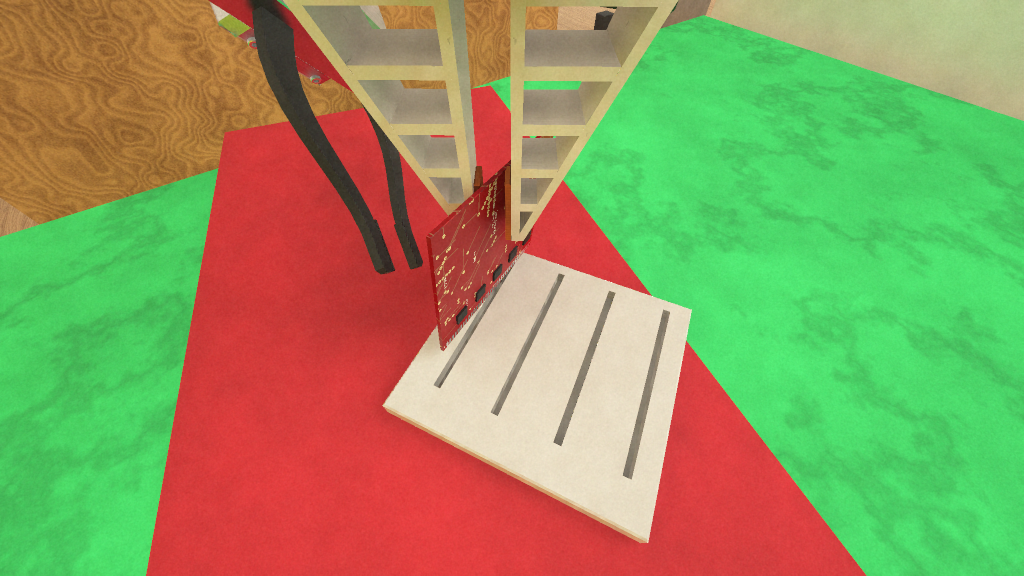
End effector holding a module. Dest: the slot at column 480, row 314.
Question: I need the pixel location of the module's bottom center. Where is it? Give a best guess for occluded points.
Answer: [490, 291]
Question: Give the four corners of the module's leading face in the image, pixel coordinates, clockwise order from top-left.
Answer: [525, 245], [528, 246], [445, 348], [442, 346]
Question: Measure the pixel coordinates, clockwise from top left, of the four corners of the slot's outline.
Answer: [512, 257], [517, 258], [440, 388], [433, 385]
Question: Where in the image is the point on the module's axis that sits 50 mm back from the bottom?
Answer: [498, 214]
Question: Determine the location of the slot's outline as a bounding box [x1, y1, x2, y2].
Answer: [433, 257, 517, 388]
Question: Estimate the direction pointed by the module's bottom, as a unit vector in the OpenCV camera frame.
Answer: [-0.11, 0.58, 0.81]
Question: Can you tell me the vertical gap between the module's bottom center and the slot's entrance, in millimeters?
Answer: 3 mm
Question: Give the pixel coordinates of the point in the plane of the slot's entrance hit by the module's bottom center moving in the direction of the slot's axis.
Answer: [490, 294]
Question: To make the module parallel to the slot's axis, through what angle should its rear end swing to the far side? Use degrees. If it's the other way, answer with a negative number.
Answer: +1
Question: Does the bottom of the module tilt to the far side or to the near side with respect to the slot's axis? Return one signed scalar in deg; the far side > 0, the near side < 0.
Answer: +1
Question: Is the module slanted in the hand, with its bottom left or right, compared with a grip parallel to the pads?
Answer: left
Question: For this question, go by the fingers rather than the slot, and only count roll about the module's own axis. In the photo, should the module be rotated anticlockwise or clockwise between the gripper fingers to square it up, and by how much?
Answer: It should be rotated 30° anticlockwise between the fingers.
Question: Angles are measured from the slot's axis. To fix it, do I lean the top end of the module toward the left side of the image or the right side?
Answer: Left side
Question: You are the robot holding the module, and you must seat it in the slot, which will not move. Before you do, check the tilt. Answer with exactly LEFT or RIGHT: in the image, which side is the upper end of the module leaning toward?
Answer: RIGHT
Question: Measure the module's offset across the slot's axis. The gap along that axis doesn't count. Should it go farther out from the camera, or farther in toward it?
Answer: Farther in toward the camera, 11 mm.
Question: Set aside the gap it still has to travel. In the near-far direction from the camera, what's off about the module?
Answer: It's too far from the camera.
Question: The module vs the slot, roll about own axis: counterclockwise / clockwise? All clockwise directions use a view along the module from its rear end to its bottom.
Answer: clockwise
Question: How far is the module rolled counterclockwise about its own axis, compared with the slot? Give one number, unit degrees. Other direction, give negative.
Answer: -6
